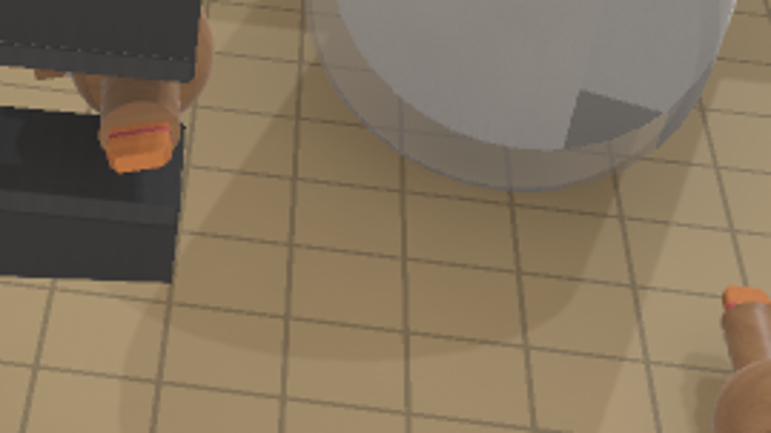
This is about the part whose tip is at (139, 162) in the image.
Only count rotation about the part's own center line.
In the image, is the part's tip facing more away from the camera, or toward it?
Toward
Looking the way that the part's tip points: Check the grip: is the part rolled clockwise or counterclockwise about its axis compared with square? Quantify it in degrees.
14° clockwise
